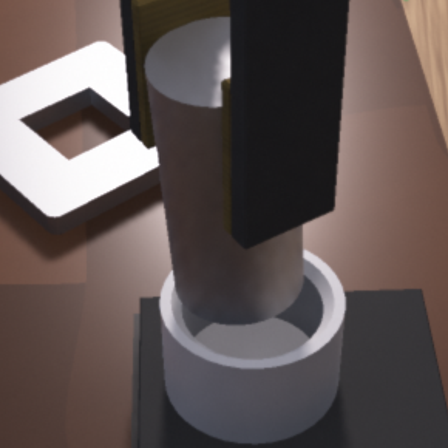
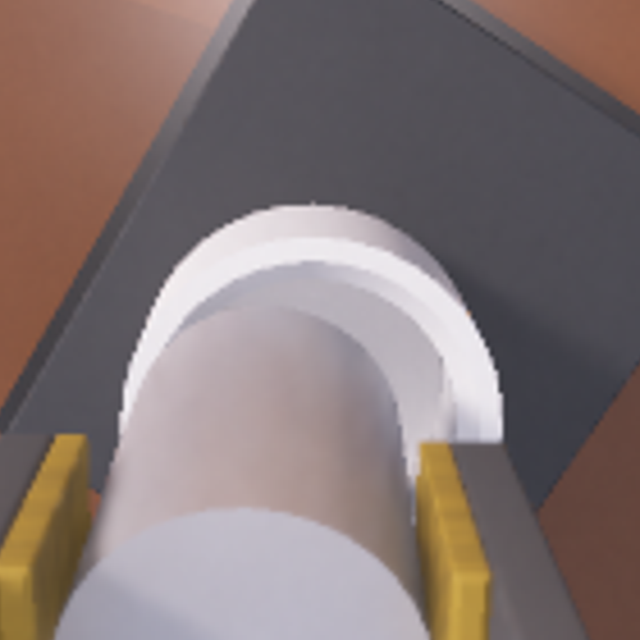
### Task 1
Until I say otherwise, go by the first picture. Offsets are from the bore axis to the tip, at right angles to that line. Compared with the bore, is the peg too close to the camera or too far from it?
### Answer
Too far
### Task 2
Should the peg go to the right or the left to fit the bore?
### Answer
It should go to the right.
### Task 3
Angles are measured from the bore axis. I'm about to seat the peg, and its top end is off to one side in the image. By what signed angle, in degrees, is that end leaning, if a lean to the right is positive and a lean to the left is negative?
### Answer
-3°
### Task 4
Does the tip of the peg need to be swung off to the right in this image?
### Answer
No.
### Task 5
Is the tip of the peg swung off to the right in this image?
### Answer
Yes.
